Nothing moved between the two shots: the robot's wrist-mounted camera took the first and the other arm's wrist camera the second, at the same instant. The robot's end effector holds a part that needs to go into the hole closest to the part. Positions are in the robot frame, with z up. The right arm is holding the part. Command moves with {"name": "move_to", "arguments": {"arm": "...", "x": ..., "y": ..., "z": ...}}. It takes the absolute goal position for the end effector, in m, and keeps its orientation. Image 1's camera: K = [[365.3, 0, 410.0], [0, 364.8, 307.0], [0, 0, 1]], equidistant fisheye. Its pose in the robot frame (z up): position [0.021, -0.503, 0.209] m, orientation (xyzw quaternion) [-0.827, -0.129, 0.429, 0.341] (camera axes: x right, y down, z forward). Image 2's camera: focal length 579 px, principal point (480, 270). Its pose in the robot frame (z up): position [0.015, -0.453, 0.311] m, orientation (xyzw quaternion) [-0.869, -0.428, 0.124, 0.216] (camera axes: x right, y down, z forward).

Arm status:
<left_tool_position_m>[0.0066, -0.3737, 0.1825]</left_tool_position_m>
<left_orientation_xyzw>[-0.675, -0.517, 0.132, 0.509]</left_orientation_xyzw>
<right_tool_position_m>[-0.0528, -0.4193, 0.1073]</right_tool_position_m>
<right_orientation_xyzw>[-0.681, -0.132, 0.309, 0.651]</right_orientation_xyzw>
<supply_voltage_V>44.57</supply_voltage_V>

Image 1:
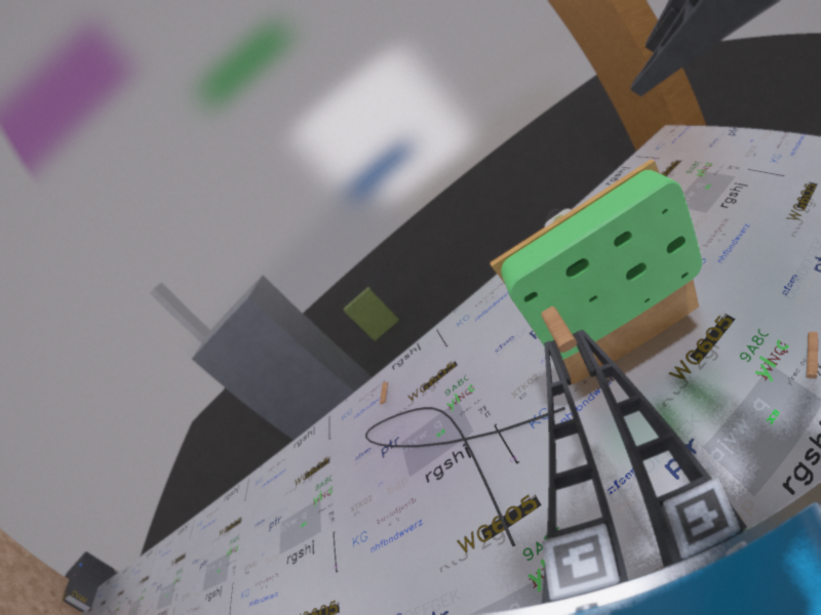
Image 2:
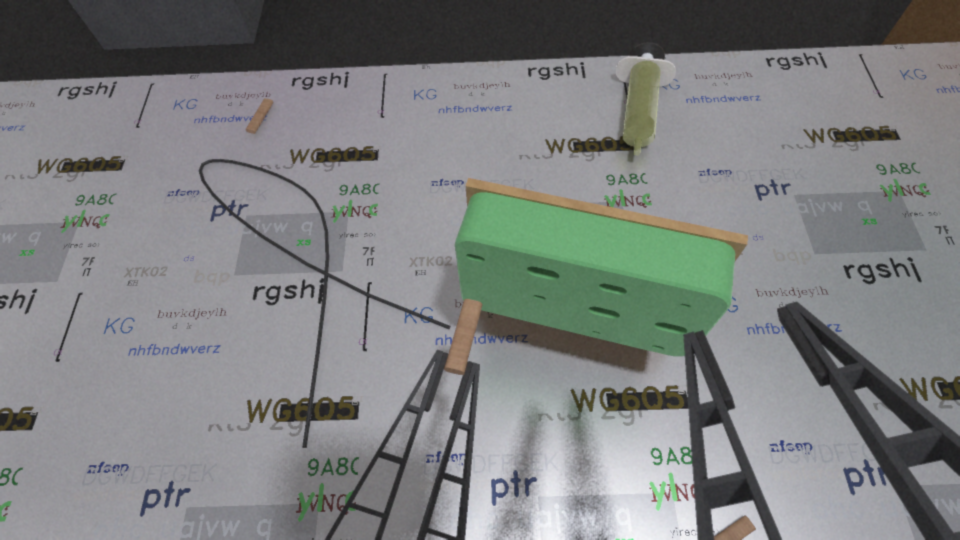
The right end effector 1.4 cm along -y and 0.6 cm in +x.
{"name": "move_to", "arguments": {"arm": "right", "x": -0.0468, "y": -0.4333, "z": 0.1073}}

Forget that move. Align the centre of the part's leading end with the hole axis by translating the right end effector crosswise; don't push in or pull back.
{"name": "move_to", "arguments": {"arm": "right", "x": -0.0568, "y": -0.4223, "z": 0.1055}}
